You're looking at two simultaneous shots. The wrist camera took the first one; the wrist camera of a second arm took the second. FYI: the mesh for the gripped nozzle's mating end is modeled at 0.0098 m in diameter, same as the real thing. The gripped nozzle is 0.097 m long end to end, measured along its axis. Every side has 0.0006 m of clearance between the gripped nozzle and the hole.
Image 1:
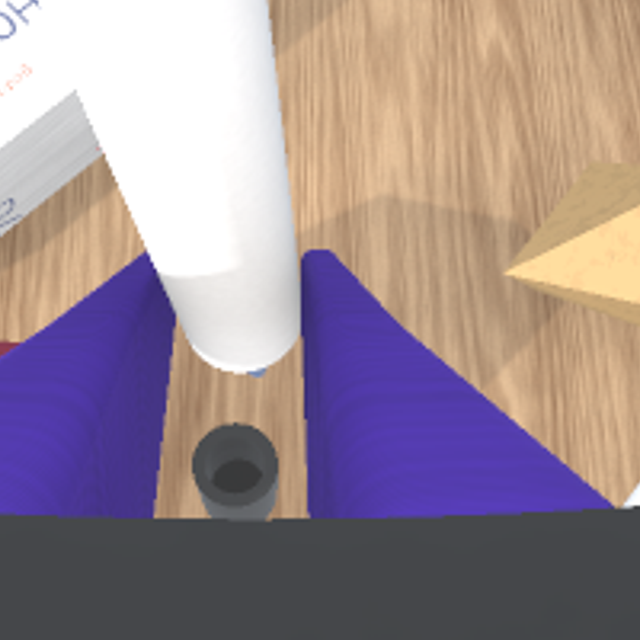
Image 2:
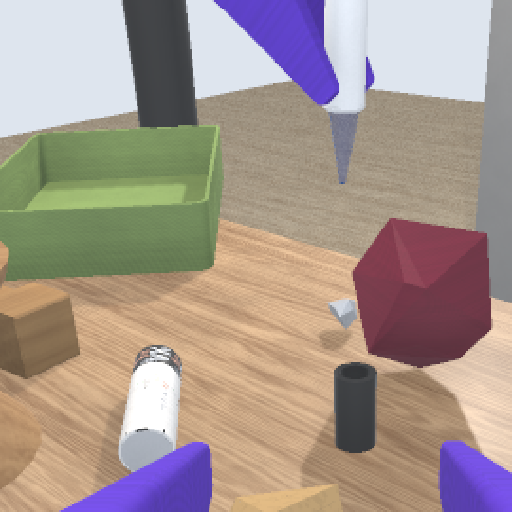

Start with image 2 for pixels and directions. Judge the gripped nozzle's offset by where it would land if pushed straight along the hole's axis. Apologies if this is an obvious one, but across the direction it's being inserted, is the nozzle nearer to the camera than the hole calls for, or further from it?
nearer

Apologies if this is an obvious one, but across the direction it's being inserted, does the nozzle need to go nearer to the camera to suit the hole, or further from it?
further

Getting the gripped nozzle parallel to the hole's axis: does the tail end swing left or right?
left

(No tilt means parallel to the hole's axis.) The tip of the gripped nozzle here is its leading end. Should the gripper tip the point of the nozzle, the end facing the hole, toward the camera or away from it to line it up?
Away from it

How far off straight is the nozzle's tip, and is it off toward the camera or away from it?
3°, toward the camera
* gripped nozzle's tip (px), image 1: (257, 370)
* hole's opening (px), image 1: (235, 464)
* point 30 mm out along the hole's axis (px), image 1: (229, 430)
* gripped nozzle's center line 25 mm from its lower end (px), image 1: (241, 311)
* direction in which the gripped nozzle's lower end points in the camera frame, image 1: [0.12, 0.42, 0.90]
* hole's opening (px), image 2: (355, 372)
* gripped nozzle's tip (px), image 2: (342, 183)
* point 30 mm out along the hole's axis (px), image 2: (355, 298)
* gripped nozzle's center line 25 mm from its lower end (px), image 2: (344, 104)
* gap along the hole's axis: 72.6 mm
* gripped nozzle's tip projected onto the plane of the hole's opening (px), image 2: (343, 375)
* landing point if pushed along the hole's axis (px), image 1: (262, 472)
